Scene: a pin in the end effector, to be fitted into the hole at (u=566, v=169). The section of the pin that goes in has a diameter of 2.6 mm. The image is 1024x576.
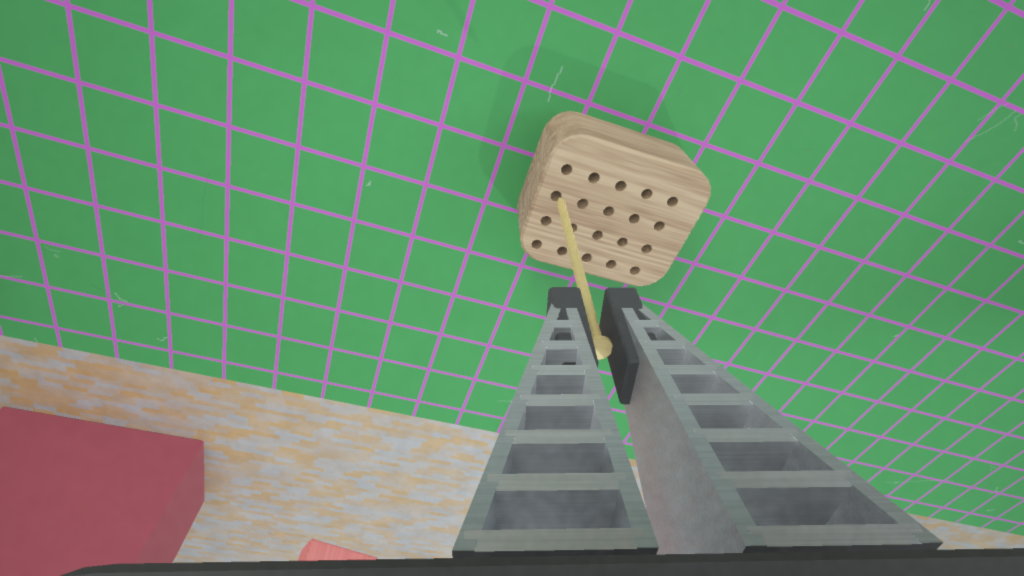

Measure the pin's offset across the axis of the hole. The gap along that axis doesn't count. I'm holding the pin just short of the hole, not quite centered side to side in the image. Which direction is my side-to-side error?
Leftward.

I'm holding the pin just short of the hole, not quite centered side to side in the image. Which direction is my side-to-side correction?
Rightward.

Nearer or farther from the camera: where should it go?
nearer
